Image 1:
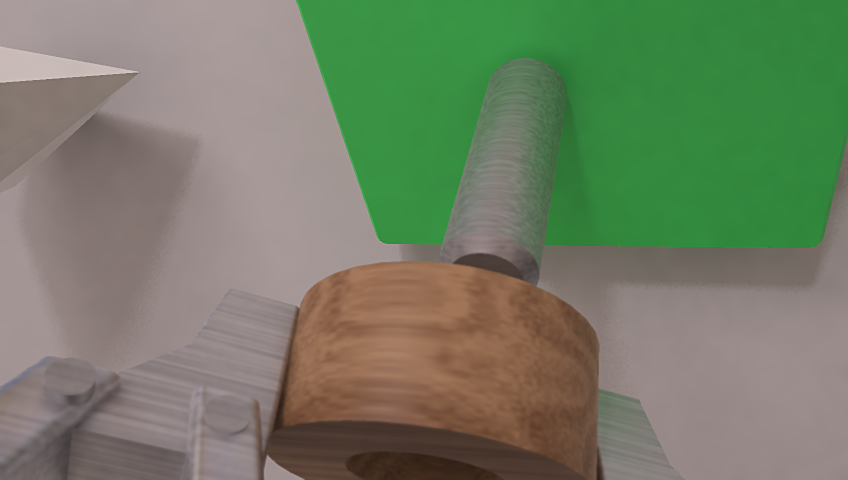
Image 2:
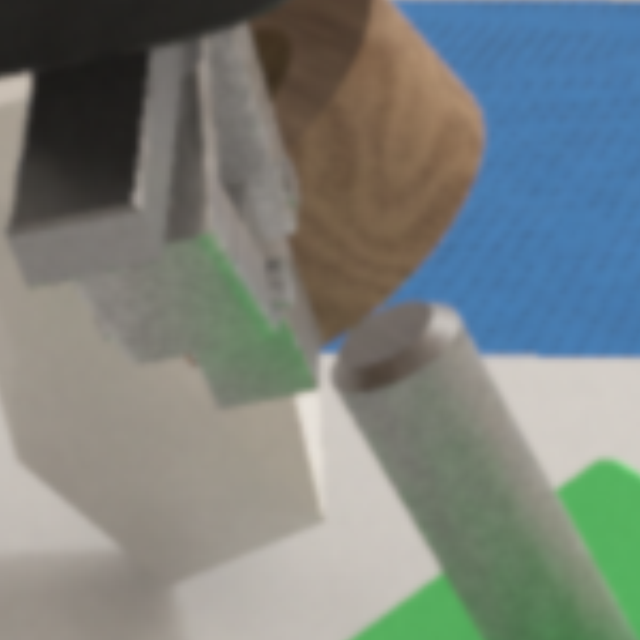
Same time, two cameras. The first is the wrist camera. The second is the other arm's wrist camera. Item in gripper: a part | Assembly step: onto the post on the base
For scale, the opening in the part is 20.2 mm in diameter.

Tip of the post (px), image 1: x=486, y=279
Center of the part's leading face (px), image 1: x=446, y=337
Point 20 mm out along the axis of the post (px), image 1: x=460, y=396
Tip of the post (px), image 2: x=385, y=333
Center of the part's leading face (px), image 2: x=329, y=228
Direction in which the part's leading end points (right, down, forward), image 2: [0.54, 0.56, 0.63]
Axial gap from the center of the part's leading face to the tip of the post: 12 mm
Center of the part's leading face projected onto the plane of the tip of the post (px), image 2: x=381, y=319
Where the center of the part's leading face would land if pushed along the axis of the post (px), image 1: x=462, y=274

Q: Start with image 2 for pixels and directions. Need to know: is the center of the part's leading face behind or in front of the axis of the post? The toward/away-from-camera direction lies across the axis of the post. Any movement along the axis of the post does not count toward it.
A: Behind

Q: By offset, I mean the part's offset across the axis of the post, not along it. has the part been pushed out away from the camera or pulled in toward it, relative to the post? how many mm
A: pushed out away from the camera, 3 mm

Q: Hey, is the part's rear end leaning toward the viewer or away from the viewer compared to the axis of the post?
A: Toward

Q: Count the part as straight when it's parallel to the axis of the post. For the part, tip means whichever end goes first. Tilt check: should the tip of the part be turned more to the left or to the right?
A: left

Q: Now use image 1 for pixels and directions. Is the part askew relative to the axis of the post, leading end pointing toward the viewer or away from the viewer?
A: Toward

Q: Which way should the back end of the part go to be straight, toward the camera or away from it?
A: Toward the camera, by 12°.
